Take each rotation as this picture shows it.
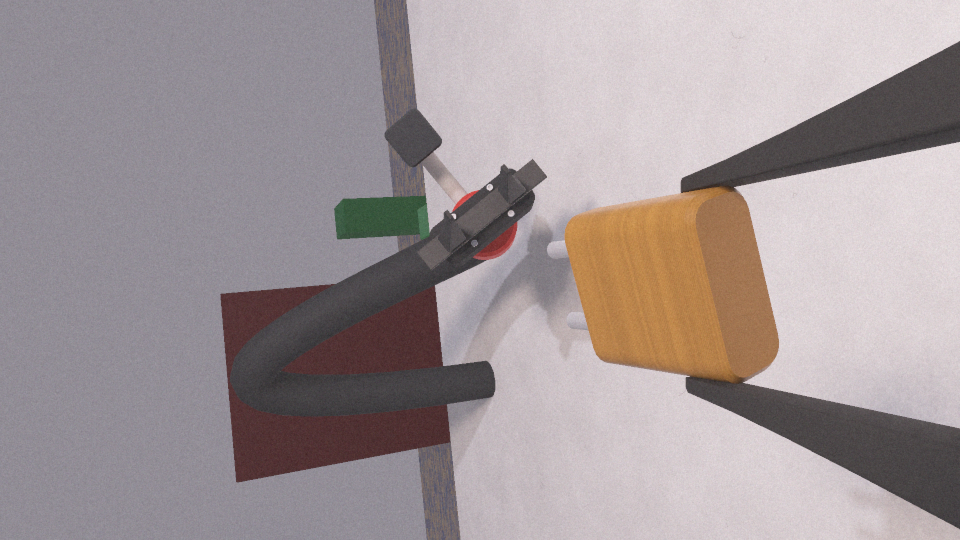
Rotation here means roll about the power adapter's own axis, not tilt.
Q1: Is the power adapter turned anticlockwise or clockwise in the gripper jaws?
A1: anticlockwise
